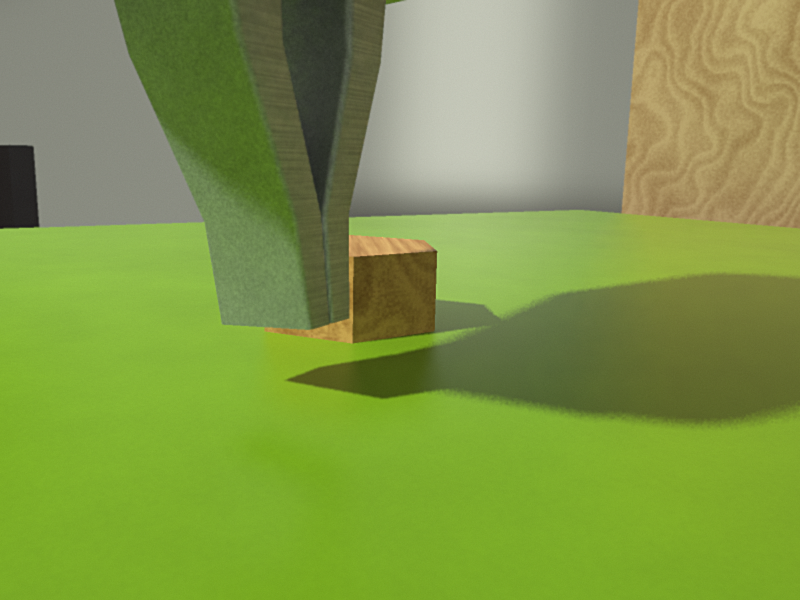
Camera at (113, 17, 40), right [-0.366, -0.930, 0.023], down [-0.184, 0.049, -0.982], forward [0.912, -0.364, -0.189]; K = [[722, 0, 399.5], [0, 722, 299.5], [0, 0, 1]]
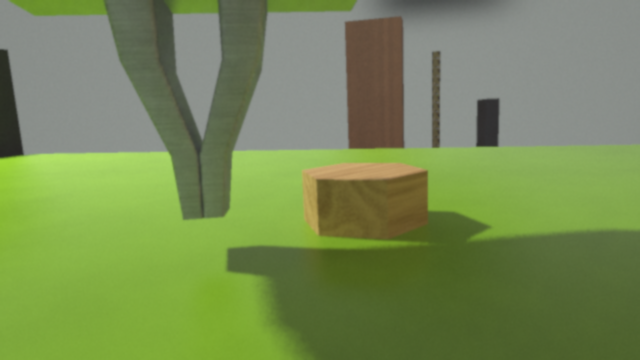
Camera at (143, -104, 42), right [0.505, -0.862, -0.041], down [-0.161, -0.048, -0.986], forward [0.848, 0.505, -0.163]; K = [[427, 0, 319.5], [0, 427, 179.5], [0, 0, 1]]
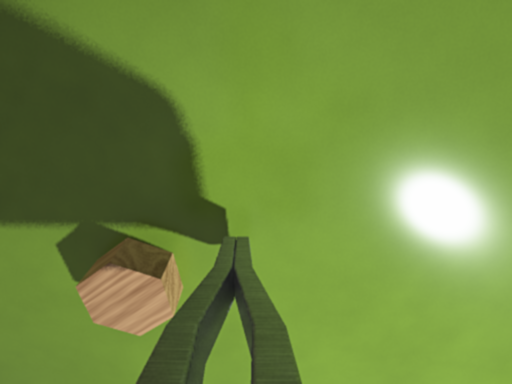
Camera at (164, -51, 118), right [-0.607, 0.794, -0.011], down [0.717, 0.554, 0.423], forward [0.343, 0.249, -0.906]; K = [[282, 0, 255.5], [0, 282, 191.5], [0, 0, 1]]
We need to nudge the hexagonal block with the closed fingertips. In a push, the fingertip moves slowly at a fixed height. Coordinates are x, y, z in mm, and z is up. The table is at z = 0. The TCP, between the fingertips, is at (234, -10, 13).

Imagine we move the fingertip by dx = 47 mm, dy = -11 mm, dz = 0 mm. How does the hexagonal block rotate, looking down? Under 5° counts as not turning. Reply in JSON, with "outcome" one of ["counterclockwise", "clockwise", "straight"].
{"outcome": "clockwise"}

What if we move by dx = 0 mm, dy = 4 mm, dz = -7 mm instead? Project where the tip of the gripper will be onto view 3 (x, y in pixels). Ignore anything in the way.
(245, 248)

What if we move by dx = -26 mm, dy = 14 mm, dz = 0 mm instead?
(298, 231)
